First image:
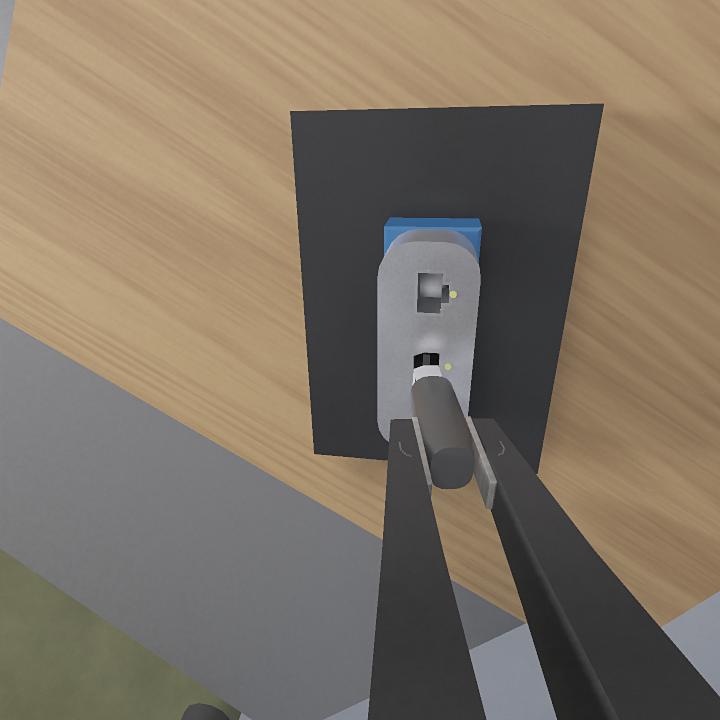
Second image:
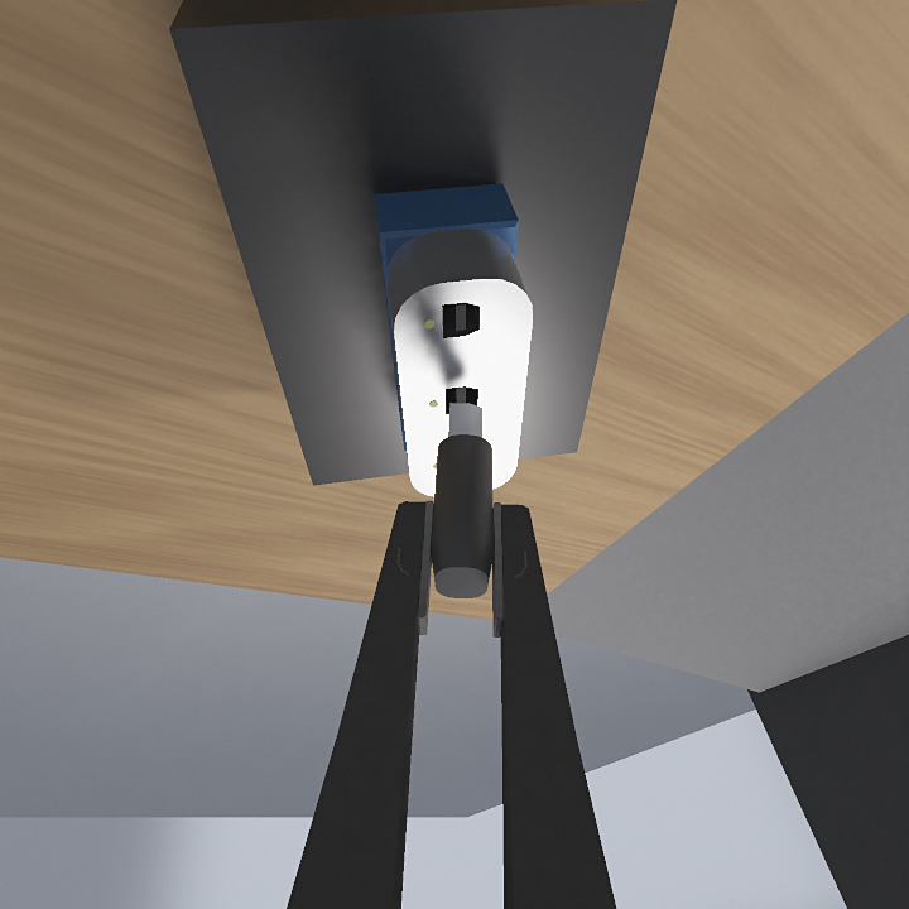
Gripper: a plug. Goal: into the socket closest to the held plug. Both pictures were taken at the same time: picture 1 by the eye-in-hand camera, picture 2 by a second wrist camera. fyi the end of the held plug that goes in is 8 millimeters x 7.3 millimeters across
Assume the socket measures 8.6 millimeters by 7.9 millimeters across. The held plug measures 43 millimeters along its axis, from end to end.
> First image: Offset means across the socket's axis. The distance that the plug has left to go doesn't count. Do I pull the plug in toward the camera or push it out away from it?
Pull it in toward the camera, 1 mm.
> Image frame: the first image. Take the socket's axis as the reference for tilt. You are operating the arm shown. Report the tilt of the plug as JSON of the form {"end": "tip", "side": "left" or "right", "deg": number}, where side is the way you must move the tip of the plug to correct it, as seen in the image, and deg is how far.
{"end": "tip", "side": "right", "deg": 10}
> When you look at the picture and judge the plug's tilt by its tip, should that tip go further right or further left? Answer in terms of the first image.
The tip should go further right.
